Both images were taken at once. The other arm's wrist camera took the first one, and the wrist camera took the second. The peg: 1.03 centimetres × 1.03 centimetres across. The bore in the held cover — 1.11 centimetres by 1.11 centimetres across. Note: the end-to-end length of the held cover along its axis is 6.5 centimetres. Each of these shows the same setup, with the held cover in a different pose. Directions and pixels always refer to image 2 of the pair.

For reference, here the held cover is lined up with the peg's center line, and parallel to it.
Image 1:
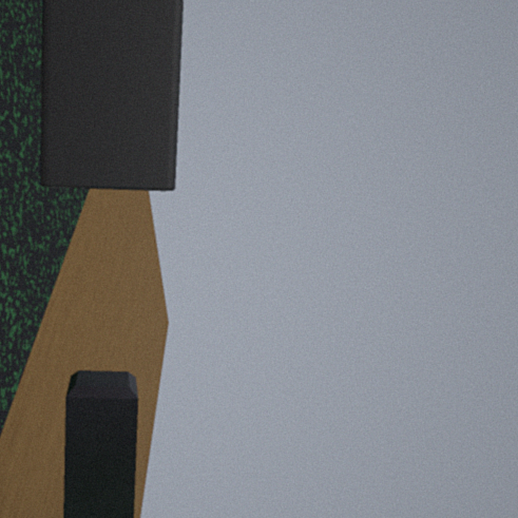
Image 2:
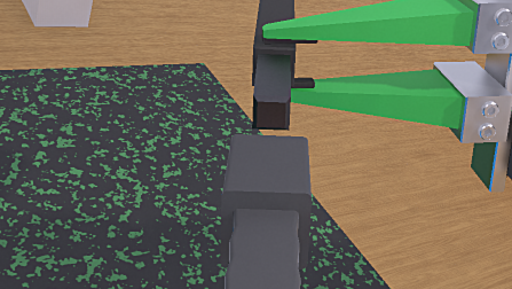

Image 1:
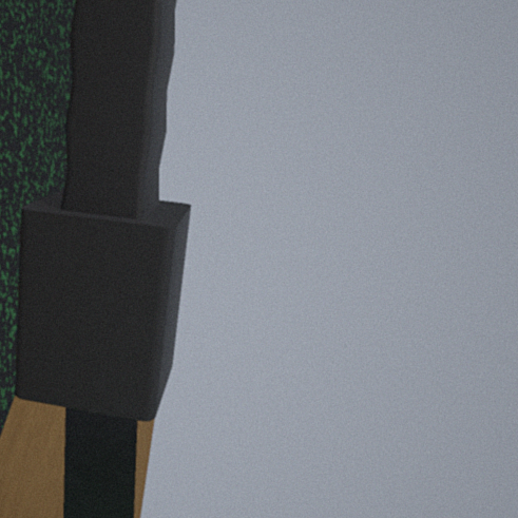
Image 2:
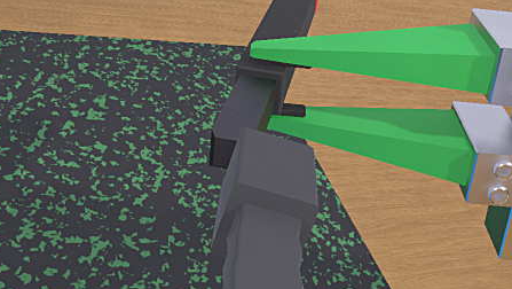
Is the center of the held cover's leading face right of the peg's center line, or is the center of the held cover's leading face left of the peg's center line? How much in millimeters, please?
right, 9.5 mm
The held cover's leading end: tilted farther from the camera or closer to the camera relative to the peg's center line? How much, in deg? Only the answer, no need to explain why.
farther, 5°
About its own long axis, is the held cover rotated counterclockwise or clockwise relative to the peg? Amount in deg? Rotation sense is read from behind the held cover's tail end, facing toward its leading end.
clockwise, 12°
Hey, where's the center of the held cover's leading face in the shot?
[267, 168]
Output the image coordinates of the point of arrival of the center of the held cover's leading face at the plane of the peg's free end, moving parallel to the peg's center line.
[269, 162]

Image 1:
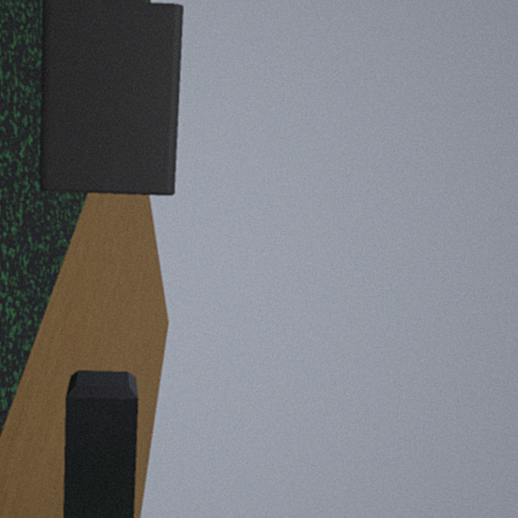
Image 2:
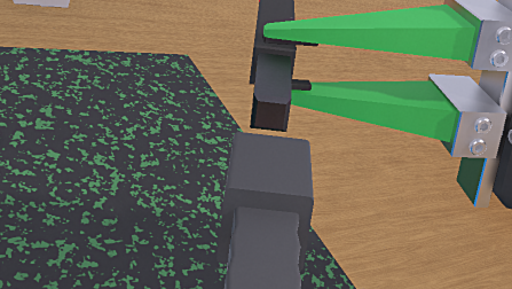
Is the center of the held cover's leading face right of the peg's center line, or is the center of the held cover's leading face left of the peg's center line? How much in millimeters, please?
0.0 mm
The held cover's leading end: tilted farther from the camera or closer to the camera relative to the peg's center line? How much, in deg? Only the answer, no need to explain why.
0°
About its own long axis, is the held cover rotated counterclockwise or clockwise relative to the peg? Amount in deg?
0°
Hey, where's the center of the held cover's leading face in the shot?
[267, 168]
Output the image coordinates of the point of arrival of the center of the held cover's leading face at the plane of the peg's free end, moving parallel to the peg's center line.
[270, 115]
